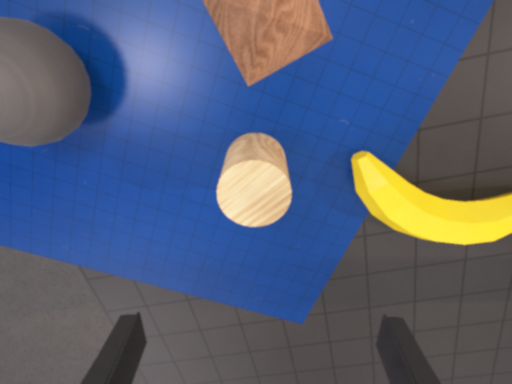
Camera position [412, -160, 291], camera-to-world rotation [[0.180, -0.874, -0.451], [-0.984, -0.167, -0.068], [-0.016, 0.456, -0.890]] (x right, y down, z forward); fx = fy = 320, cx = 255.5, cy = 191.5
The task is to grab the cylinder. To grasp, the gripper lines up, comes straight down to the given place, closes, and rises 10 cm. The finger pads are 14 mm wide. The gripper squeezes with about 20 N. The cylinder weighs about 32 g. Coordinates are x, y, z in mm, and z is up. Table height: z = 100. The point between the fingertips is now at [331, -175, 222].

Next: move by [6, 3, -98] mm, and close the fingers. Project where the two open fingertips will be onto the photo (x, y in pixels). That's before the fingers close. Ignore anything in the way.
[193, 177] and [321, 177]

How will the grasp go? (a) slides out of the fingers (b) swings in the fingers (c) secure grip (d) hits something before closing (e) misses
c

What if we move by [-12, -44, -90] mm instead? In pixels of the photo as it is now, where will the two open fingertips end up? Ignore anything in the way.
[268, 224] and [393, 224]

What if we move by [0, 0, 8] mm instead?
[134, 350] and [388, 353]

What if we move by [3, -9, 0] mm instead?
[173, 324] and [410, 327]

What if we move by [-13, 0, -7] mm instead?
[149, 335] and [359, 337]
